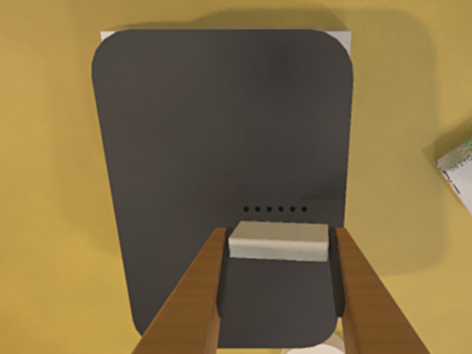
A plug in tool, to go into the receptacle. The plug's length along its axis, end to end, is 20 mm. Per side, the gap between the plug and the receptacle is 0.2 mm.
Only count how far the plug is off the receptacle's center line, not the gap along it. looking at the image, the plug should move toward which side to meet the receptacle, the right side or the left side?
the left side

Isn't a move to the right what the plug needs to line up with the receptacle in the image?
No

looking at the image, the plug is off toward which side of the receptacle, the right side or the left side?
the right side

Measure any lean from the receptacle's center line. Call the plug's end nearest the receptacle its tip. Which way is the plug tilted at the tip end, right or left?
Right

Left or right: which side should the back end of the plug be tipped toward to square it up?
Right

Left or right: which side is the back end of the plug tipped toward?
Left

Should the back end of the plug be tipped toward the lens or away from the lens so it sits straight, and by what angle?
Away from the lens, 5°
